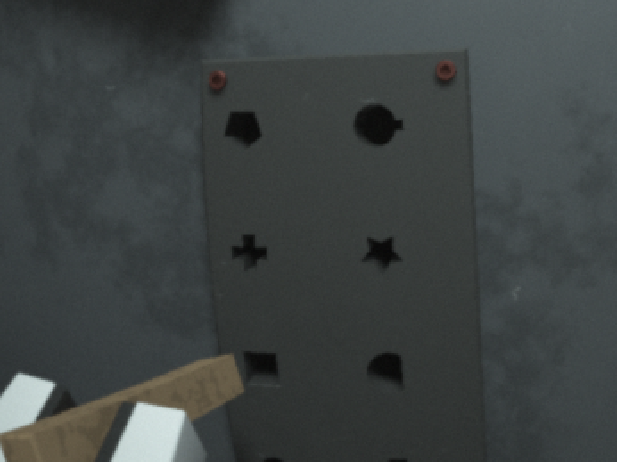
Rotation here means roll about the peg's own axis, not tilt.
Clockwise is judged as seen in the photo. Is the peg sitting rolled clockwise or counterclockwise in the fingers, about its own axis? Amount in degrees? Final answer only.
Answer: 18 degrees counterclockwise
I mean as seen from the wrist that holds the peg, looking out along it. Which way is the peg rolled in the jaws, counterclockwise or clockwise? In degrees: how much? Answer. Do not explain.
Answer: 18 degrees counterclockwise
